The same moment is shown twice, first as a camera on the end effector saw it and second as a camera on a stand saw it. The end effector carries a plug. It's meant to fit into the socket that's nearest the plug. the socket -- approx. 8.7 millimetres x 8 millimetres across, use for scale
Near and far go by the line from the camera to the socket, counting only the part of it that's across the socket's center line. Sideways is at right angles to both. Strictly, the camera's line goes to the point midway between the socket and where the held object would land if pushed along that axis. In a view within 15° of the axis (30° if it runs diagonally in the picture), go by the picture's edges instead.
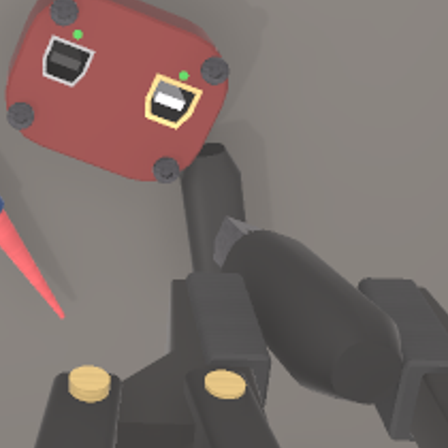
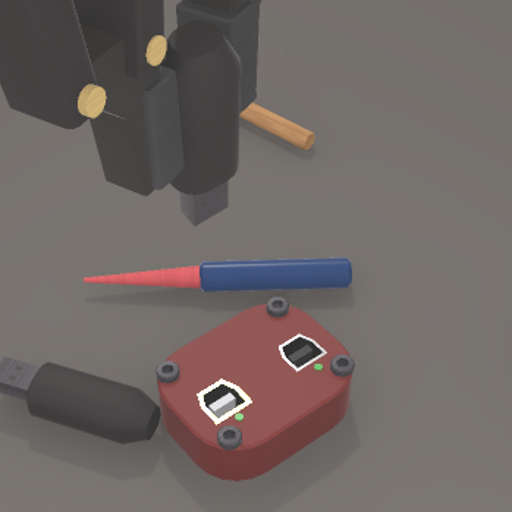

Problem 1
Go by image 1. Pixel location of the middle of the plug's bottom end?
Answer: (237, 243)

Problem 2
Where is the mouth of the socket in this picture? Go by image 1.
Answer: (170, 102)

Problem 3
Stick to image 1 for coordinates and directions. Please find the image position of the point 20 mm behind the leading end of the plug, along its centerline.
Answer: (286, 292)

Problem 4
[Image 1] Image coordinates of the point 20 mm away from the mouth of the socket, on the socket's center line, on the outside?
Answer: (182, 135)

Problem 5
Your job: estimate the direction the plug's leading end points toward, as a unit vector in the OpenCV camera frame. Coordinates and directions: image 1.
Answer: [-0.15, -0.26, 0.96]

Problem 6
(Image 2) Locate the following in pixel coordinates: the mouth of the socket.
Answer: (222, 399)

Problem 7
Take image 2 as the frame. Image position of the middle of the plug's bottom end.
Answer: (200, 205)

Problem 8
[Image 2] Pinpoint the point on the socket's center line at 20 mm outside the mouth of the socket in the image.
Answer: (219, 346)

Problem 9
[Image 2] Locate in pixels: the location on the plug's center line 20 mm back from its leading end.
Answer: (198, 138)

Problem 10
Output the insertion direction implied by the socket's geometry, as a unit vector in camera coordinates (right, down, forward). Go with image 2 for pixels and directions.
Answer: [0.05, 0.69, 0.72]

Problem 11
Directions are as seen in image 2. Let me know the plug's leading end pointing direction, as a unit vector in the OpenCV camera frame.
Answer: [0.03, 0.54, 0.84]

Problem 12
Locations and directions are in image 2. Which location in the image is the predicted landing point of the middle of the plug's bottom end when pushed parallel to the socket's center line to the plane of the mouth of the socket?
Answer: (212, 406)

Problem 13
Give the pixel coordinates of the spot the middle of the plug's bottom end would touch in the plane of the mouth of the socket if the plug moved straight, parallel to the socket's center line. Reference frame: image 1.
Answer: (183, 106)

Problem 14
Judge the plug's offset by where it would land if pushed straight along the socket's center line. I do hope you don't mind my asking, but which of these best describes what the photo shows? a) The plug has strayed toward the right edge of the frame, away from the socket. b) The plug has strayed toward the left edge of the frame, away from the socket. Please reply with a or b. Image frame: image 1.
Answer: a

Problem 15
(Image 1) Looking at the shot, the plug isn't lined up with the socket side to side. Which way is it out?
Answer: Right

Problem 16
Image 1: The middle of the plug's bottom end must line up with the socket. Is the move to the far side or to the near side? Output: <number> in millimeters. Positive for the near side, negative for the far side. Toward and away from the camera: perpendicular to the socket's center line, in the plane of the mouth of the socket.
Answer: 2.0

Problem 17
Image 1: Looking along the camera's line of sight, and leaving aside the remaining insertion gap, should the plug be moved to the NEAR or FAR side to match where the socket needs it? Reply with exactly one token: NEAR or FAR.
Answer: NEAR

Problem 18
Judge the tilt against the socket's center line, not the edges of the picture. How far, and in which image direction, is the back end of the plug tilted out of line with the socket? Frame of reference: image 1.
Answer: 10.8° to the right

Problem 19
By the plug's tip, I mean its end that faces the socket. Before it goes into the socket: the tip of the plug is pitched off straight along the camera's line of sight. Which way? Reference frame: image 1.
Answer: Away from the lens

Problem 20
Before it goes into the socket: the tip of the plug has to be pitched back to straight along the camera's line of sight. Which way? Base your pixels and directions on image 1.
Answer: Toward the lens

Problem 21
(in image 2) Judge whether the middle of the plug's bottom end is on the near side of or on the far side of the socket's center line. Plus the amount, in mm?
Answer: Near side, 1.9 mm
